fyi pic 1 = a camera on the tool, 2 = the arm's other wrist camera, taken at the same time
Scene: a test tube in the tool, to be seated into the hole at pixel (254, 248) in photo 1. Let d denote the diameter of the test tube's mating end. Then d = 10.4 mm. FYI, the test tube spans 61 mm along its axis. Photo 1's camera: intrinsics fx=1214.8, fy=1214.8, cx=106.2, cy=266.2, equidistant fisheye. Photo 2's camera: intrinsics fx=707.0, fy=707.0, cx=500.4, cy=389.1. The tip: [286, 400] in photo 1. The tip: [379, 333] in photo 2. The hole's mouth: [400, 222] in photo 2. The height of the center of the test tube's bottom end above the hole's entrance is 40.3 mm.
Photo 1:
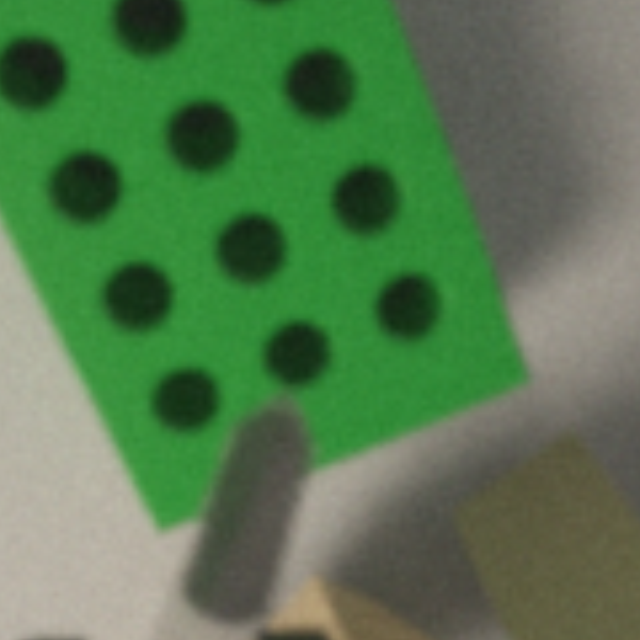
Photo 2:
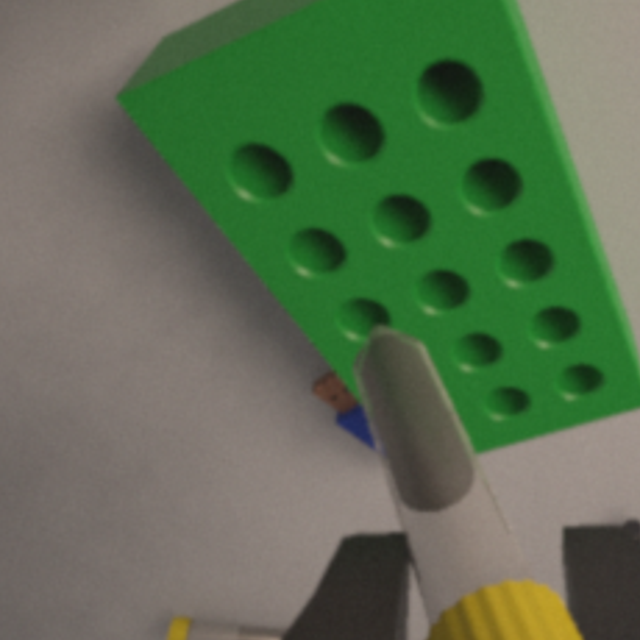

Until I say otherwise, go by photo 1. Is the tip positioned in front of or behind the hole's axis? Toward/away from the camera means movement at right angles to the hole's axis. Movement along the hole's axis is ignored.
Behind
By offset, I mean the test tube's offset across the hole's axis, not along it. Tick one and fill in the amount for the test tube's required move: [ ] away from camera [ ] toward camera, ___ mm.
Toward camera, 6.4 mm
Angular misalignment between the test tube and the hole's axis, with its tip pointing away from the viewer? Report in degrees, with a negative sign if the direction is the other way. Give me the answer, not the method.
-6
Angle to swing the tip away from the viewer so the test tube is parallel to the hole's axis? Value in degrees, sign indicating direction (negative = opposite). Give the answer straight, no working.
6
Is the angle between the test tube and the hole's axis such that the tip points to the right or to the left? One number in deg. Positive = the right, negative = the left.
19
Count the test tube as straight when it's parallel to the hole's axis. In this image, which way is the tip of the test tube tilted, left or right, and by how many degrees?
Right, 19 degrees
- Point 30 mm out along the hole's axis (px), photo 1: [276, 318]
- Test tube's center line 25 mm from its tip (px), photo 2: [417, 433]
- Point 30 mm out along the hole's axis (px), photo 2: [389, 322]
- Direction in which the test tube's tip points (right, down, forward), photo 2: [-0.32, -0.54, 0.78]
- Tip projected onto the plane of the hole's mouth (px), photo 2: [396, 191]
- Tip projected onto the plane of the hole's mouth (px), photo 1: [255, 290]
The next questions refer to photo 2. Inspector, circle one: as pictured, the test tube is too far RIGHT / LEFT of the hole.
Left
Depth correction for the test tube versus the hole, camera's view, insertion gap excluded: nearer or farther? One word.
farther
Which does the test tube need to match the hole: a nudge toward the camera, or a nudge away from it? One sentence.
It needs a nudge away from the camera.
